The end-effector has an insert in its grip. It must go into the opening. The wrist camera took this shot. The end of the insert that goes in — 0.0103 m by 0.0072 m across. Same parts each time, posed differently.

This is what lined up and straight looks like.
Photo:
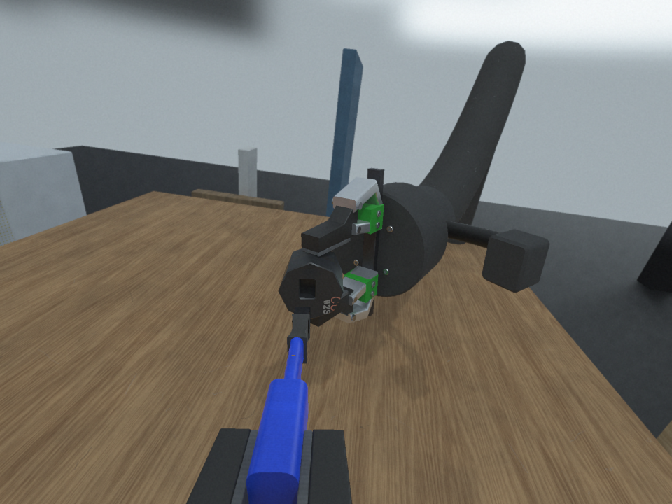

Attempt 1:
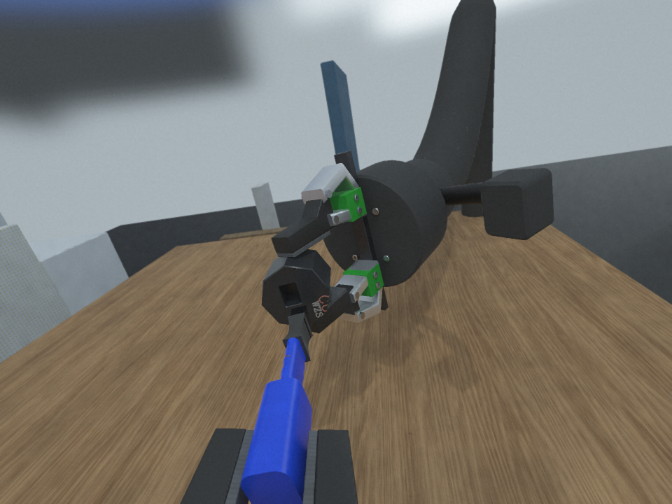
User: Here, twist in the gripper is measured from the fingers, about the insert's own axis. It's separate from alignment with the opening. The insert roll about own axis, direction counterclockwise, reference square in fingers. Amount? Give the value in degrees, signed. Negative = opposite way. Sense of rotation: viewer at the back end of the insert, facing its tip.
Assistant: 16.6
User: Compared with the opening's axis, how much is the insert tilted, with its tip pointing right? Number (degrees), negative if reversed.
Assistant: -1.5
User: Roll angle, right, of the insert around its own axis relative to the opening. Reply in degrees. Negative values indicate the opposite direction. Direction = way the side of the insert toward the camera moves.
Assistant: -0.4
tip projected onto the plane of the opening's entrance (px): [304, 304]

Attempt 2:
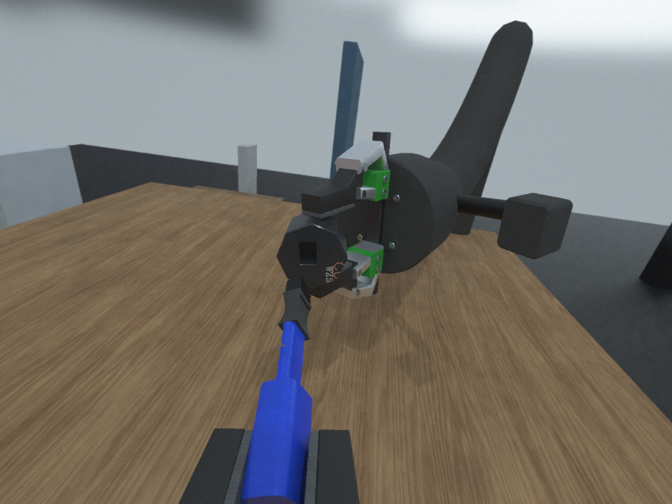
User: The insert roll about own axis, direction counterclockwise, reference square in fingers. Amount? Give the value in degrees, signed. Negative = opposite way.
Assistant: 20.8
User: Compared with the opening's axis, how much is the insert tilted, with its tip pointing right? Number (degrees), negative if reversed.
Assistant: -4.0
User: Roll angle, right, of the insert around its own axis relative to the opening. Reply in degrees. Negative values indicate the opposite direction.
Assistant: -20.9
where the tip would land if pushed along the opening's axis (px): [303, 265]

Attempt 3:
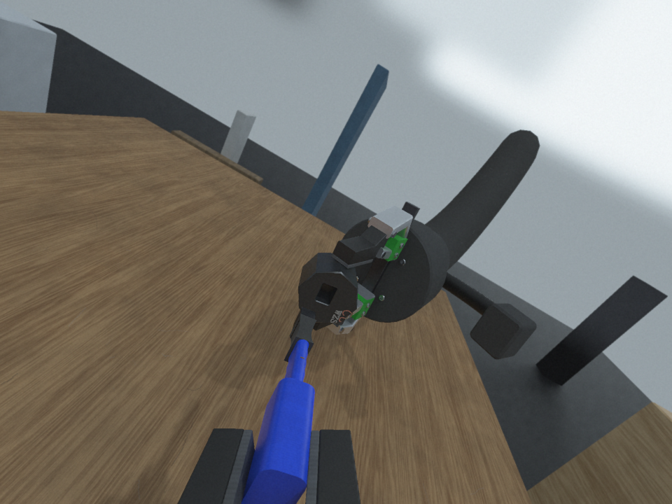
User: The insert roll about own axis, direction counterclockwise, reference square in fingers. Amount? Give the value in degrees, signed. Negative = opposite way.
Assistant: -24.1
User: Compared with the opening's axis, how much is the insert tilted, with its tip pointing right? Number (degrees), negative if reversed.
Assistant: 0.8
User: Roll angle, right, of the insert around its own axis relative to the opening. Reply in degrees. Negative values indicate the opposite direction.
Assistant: 1.5
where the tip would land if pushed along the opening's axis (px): [309, 289]

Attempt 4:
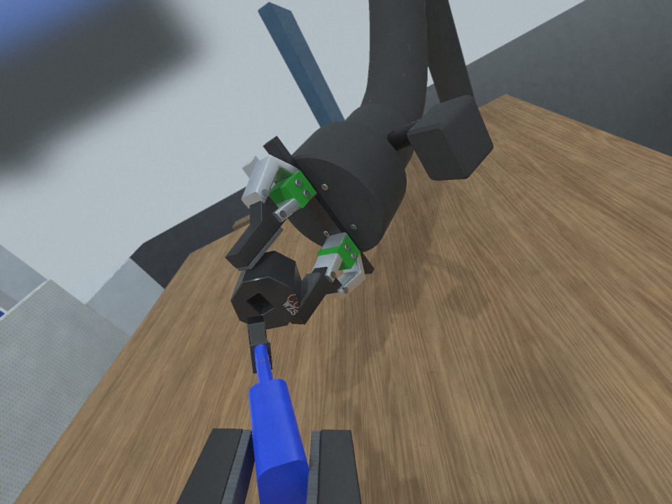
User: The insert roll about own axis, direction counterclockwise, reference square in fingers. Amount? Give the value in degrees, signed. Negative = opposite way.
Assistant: 1.7
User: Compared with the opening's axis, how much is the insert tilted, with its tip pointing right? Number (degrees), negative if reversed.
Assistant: -11.6
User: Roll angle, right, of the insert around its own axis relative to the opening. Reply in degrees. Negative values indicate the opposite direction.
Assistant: 35.2
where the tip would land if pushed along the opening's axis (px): [261, 302]

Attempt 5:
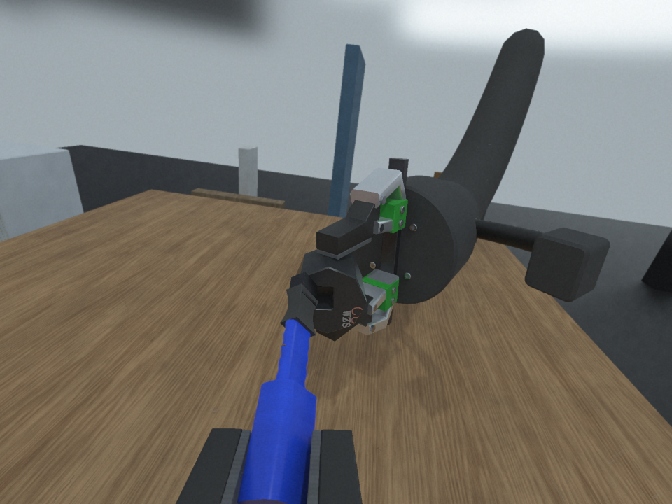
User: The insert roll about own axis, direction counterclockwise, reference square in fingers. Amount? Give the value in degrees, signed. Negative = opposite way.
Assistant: 30.9
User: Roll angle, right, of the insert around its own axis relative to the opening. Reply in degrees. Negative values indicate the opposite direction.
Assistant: -30.7
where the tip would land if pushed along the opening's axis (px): [305, 277]
